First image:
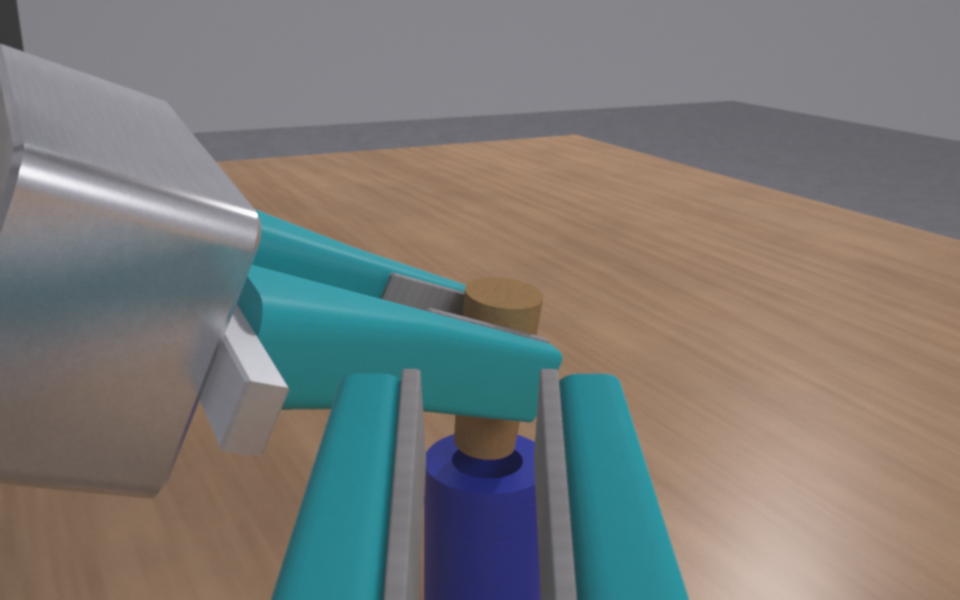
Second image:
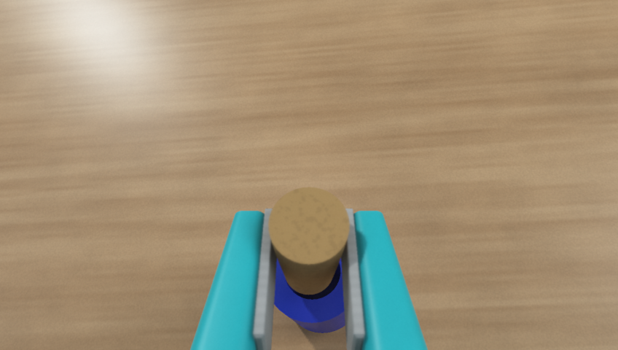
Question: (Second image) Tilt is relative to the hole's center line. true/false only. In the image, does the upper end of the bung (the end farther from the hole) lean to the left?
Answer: false
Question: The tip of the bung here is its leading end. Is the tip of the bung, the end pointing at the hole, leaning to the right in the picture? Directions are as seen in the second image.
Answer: No
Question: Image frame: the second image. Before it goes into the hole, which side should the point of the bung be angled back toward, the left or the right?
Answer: It should be angled back toward the right.
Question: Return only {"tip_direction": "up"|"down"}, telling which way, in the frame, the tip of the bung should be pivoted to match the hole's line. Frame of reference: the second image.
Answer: {"tip_direction": "up"}
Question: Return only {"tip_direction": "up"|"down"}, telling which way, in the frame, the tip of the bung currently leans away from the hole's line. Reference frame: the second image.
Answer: {"tip_direction": "down"}
